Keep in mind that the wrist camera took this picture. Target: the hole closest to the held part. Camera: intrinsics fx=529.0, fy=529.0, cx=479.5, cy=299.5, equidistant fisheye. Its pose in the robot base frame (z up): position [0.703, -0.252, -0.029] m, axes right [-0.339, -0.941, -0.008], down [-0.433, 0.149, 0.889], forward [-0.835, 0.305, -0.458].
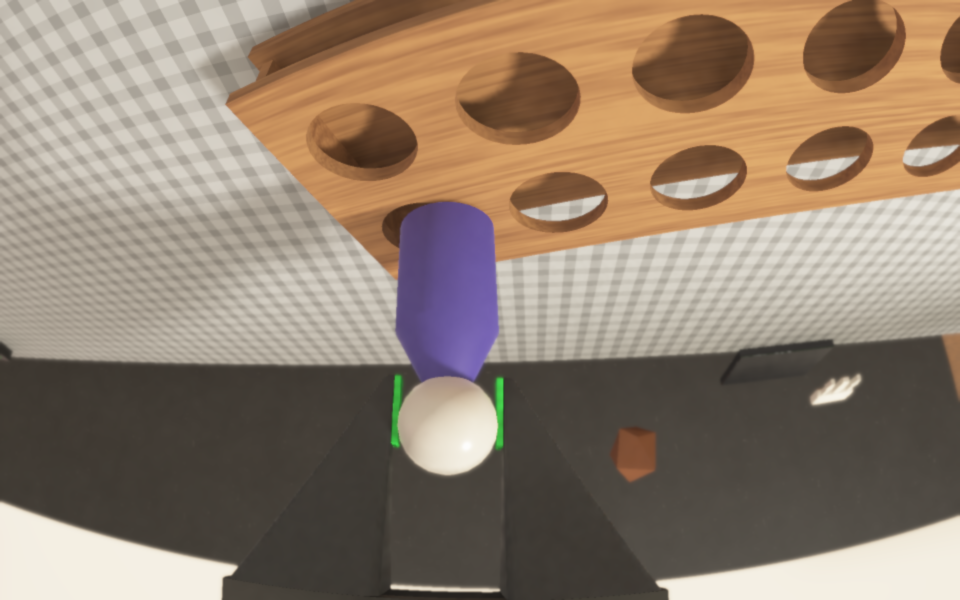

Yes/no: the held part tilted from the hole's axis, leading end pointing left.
Yes
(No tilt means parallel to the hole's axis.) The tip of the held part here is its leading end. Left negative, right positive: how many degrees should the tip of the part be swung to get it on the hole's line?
2.0°
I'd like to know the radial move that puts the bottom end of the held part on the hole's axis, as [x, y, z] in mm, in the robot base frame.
[0.2, 5.3, 0.0]
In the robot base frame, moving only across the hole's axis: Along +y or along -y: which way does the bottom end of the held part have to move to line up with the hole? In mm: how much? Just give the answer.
5.3 mm +y
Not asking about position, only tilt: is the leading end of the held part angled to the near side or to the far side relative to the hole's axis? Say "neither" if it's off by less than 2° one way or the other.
neither
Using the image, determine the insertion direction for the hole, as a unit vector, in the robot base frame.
[0.00, 0.00, -1.00]
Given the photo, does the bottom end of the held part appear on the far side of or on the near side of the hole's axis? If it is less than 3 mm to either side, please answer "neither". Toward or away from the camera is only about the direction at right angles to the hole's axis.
neither
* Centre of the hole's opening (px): [428, 230]
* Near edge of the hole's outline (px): [429, 202]
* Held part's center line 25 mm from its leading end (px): [447, 318]
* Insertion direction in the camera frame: [0.01, -0.89, 0.46]
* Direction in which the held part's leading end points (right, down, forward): [-0.03, -0.89, 0.46]
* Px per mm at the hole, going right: 3.9
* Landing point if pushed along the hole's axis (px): [447, 227]
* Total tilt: 2.1°
